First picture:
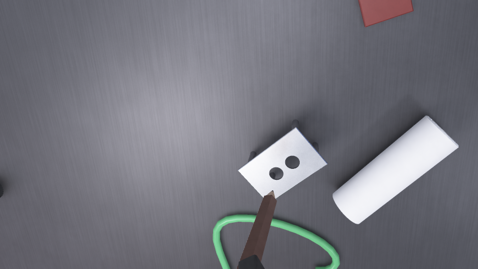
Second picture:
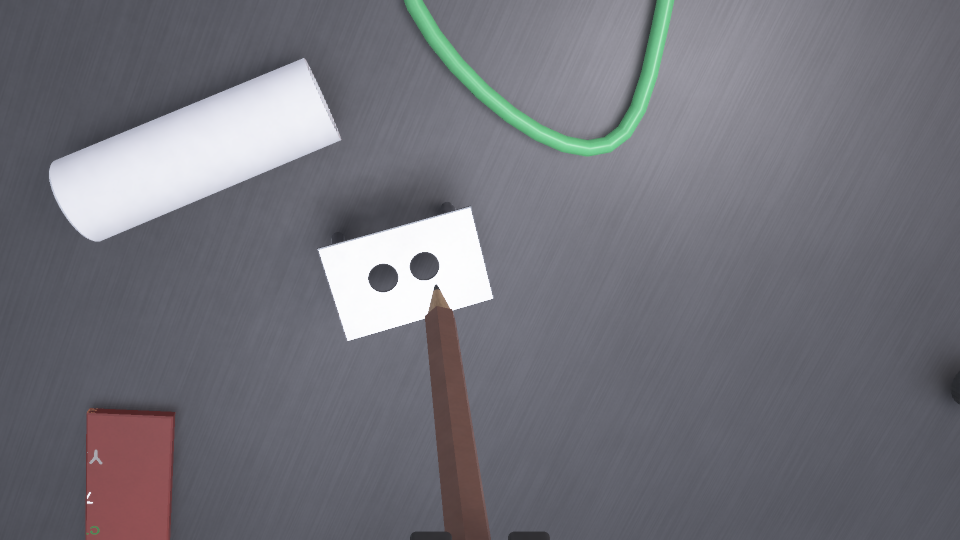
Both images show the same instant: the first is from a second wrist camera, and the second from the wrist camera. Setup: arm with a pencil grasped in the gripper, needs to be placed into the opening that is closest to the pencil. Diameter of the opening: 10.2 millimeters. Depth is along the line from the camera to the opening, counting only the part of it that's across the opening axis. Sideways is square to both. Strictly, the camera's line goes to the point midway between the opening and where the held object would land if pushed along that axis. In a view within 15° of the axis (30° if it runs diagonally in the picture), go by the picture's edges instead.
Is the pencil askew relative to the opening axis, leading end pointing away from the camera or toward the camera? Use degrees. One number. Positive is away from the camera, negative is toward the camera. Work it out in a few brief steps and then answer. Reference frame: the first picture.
If it were straight, the pencil would be seen about 30° from end-on
It's seen about 19° from end-on
Its rear end leans 30 - 19 = 11° toward the camera, so its leading end points away from the camera
Final answer: 11
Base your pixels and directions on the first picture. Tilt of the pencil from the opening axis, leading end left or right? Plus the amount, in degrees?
Right, 3°
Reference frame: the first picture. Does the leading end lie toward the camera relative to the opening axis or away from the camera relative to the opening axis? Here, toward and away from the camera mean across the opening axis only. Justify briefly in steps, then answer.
The first picture: leading end at [272, 190], opening at [276, 173]
The second picture: leading end at [436, 285], opening at [424, 266]
Let g be the gap along the axis, d the offset away from the first picture's camera, and s the offset to the right in the first picture
s ≈ -0.8 mm
In the first picture it looks 11.4 mm out along the axis: 0.47 g + 0.89 d = 11.4
In the second picture it looks 6.9 mm out along the axis: 0.29 g - 0.58 d - 0.77 s = 6.9
Solving: g = 23.0 mm, d = 0.7 mm
Final answer: Away
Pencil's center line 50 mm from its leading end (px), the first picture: [263, 220]
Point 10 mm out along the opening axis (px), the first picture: [275, 180]
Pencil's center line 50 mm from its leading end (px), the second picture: [448, 379]
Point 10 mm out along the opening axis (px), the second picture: [427, 274]
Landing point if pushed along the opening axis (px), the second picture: [427, 265]
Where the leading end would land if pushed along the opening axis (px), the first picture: [275, 174]
